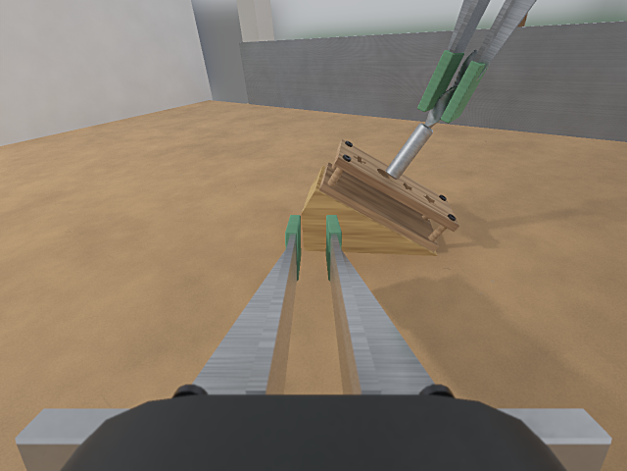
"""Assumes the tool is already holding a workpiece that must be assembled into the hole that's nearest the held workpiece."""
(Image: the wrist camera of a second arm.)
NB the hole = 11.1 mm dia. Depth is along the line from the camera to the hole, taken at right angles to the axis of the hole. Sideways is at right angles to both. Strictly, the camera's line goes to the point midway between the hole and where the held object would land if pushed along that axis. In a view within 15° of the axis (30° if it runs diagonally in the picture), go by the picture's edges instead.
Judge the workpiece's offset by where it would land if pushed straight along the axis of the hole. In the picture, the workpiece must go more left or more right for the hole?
More left

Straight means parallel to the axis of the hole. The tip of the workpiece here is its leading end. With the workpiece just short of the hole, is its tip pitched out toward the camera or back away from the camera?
Out toward the camera
